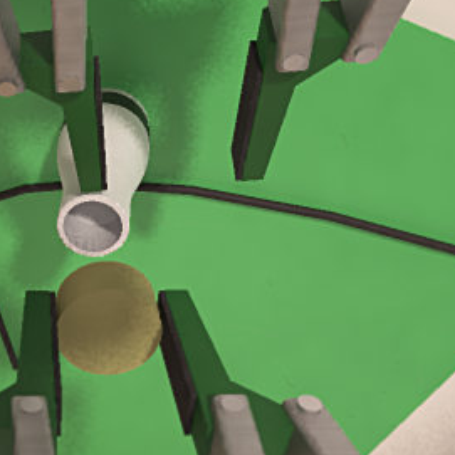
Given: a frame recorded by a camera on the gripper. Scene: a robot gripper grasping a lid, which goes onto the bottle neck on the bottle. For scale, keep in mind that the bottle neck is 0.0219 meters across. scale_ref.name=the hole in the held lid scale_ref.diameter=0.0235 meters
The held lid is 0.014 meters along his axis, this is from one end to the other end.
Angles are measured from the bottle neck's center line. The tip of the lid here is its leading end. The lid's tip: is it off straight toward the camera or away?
Away, by 4°.
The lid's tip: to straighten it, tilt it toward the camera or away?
Toward, by 4°.
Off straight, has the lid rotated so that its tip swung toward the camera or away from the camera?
Away from the camera
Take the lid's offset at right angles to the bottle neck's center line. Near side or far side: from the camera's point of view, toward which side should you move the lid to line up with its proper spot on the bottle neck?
Near side
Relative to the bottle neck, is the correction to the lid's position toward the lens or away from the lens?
Toward the lens
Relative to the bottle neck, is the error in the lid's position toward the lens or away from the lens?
Away from the lens
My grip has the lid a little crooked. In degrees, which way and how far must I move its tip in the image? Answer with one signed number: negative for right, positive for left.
-7°
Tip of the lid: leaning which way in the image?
Left
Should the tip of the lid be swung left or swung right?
It should be swung right.
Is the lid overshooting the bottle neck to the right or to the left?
right
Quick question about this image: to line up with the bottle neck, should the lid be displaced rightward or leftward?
It should be displaced leftward.
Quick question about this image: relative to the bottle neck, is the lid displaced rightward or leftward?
It's displaced rightward.
